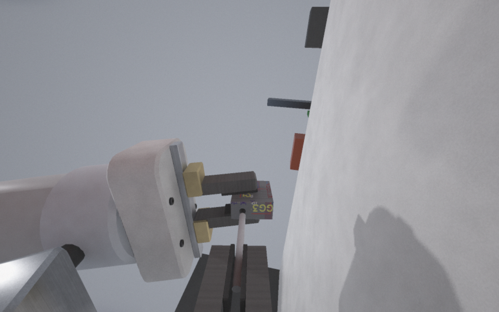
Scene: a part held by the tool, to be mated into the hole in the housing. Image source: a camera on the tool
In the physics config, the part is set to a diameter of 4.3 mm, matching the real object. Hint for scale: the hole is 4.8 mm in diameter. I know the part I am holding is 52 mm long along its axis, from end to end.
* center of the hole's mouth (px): [242, 211]
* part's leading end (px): [242, 215]
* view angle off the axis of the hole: 35°
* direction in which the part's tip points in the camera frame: [0.00, -0.32, 0.95]
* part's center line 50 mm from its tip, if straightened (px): [237, 284]
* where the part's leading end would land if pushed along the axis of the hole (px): [242, 214]
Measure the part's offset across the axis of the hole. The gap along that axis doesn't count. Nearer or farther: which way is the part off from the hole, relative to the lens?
Farther
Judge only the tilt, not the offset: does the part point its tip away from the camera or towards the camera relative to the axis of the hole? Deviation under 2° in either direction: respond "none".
none
